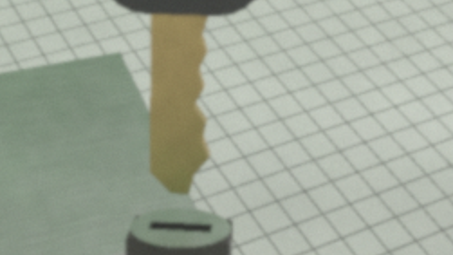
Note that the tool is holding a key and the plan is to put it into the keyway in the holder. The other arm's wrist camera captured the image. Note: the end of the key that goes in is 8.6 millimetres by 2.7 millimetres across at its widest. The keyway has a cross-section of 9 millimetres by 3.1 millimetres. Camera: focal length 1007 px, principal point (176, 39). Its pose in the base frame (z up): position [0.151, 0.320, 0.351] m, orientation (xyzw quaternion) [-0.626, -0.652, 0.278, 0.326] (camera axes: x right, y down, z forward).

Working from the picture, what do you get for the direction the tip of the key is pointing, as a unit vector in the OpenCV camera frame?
[-0.01, 0.98, 0.20]
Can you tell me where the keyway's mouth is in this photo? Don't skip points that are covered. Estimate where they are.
(180, 227)
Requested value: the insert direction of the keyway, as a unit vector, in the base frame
[0.47, 0.06, -0.88]
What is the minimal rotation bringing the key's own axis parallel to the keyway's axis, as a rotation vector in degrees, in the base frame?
[0, 0, 0]
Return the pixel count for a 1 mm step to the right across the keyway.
6.9
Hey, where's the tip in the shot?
(180, 190)
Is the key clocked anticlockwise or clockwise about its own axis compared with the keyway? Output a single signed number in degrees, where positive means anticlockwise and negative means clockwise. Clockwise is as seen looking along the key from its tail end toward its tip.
0
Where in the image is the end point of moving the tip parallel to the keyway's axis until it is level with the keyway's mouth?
(180, 227)
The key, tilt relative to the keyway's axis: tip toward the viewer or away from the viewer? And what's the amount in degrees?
0 degrees
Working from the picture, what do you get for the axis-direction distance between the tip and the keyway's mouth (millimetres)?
6 mm
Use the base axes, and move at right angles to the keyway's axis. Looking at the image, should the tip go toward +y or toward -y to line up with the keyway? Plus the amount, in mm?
0 mm
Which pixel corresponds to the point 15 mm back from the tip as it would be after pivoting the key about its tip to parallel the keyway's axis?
(181, 89)
